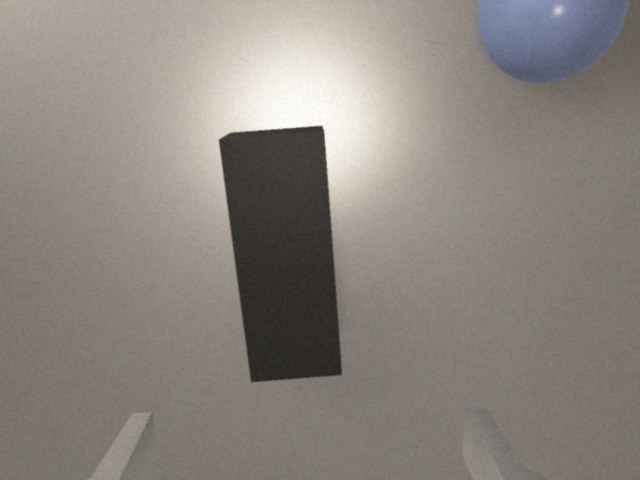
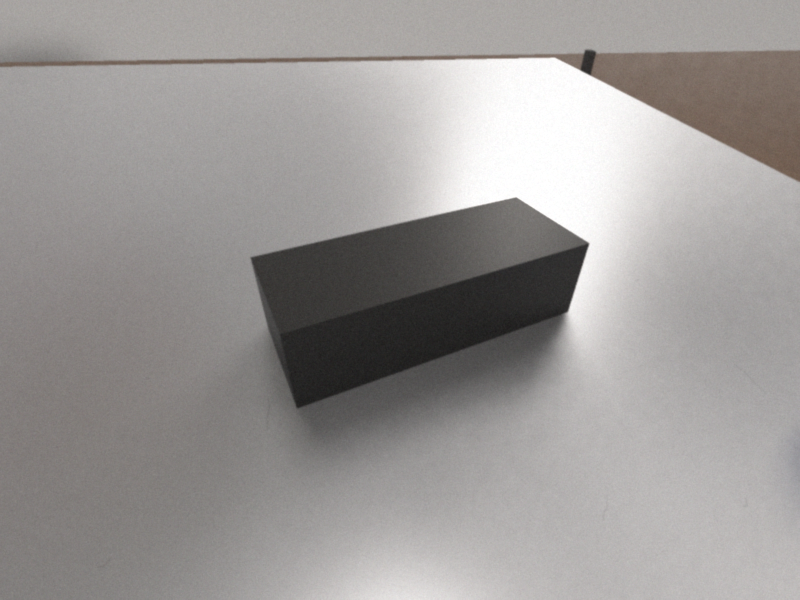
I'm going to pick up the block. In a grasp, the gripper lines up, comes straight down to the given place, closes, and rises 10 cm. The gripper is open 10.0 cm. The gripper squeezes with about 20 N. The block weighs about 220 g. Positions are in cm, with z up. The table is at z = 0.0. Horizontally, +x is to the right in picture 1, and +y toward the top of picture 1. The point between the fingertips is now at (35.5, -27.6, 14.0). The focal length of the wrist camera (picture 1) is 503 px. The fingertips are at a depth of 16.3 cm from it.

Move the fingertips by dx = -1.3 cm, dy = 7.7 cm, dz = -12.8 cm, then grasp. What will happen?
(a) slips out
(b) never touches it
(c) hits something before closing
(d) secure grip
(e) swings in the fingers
d

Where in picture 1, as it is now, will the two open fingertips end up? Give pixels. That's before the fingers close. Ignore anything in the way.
(188, 147) and (380, 146)

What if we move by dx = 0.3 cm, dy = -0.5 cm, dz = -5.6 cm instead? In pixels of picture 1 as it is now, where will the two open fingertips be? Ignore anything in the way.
(200, 359) and (430, 356)
